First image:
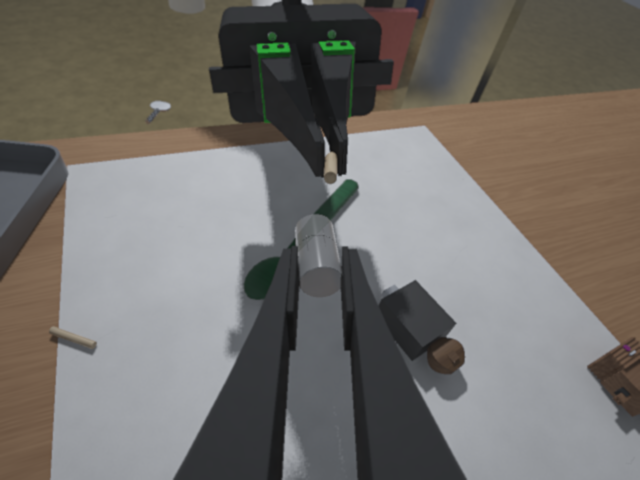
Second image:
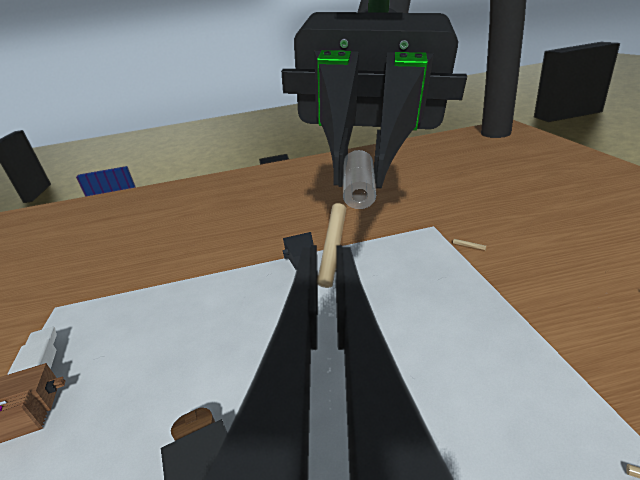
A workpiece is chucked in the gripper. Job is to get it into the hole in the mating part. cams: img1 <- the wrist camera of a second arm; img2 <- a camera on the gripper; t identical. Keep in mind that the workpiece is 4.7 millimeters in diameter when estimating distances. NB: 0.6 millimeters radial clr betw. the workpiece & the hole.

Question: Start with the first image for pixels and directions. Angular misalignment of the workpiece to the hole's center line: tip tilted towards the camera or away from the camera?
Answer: towards
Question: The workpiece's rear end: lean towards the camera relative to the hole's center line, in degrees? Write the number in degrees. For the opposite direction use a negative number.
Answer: -15
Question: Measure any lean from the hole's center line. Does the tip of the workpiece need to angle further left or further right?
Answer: Further right
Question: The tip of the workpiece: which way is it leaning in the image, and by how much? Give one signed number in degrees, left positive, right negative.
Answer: 5°
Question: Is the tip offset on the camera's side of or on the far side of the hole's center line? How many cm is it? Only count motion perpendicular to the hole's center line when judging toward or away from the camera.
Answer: 0.67 cm to the camera's side
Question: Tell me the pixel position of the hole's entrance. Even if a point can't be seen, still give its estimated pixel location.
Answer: (314, 229)
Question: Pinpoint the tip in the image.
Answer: (330, 178)
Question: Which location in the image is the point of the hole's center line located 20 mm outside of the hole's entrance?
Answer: (309, 195)
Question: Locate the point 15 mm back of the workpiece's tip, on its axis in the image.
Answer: (330, 166)
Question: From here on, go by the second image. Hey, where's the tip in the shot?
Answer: (339, 208)
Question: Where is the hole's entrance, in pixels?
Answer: (359, 195)
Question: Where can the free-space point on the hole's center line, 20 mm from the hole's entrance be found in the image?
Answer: (361, 229)
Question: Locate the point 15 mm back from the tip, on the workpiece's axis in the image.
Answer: (332, 245)
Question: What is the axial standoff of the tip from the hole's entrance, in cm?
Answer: 1.86
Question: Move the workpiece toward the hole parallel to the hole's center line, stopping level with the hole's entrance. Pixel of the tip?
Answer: (340, 177)
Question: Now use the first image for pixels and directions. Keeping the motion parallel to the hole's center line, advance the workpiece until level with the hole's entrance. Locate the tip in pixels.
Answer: (337, 208)
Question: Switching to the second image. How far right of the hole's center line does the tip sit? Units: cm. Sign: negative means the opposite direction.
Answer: -0.71
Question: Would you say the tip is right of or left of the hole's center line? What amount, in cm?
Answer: 0.71 cm left
